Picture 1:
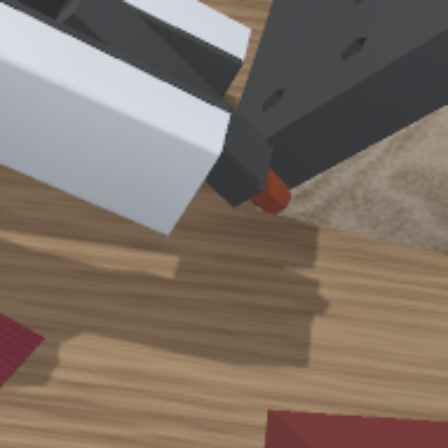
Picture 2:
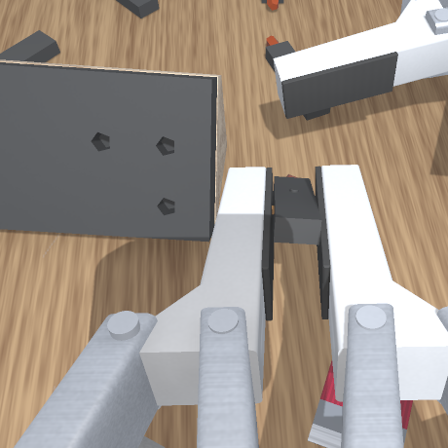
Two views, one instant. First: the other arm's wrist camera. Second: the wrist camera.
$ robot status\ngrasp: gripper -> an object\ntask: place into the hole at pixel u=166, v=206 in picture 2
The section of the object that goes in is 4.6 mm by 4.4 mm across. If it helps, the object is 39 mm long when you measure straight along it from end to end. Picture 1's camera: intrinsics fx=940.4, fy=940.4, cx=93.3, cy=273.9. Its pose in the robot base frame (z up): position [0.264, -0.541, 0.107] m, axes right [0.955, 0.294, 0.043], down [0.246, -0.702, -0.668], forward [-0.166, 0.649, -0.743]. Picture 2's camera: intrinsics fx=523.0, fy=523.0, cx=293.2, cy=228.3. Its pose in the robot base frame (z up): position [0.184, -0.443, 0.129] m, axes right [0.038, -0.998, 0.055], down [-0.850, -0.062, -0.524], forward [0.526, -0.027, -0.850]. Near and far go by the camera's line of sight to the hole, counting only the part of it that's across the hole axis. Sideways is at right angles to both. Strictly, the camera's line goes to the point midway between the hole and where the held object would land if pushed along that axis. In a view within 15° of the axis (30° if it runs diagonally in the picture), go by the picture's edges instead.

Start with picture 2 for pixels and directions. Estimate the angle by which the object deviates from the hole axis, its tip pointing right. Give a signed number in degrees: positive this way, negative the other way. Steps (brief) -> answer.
Tip at (290, 181)
30 mm back along its center line: (295, 216)
If it were straight, that would be at (290, 217)
The difference has a component of 4.5 px right
At about 4.85 px/mm, that's 4.5 / 4.85 = 0.9 mm
Its back end leans asin(0.9 / 30) = 2° that way, so its tip points left
So: -2

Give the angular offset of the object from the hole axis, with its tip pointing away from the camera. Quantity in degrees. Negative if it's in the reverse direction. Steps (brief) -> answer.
If it were straight, the object would be seen about 14° from end-on
It's seen about 14° from end-on
Its back end leans 14 - 14 = 0°
So: 0

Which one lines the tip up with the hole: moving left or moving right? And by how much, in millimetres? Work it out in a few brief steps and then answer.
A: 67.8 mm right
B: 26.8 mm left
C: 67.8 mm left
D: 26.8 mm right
Tip at (290, 181), hole at (166, 206)
Gap along the axis ≈ 0.2 mm
Pushed straight in, it lands at (290, 181)
Its miss has a component of 103.8 px right
Scale that way ≈ 3.87 px/mm
Offset = 103.8 / 3.87 = 26.8 mm
So: B

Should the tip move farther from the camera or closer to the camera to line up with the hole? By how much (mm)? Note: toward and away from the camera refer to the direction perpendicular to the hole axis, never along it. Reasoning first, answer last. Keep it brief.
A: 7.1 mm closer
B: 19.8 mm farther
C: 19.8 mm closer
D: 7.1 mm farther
Picture 2: tip at (290, 181), hole at (166, 206)
Picture 1: tip at (282, 204), hole at (272, 99)
Let g be the gap along the axis, d the offset away from picture 2's camera, and s the offset to the right in picture 2
s ≈ 26.8 mm
In picture 2 it looks -24.2 mm out along the axis: 0.36 g + 0.9 d - 0.24 s = -24.2
In picture 1 it looks -11.1 mm out along the axis: 0.94 g + 0.27 d - 0.22 s = -11.1
Solving: g = 0.2 mm, d = -19.8 mm
So: B
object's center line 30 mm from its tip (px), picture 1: (123, 54)
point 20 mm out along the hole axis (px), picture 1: (189, 12)
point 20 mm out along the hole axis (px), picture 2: (147, 232)
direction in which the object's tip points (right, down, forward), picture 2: [-0.04, -0.33, 0.94]
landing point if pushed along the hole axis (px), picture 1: (283, 205)
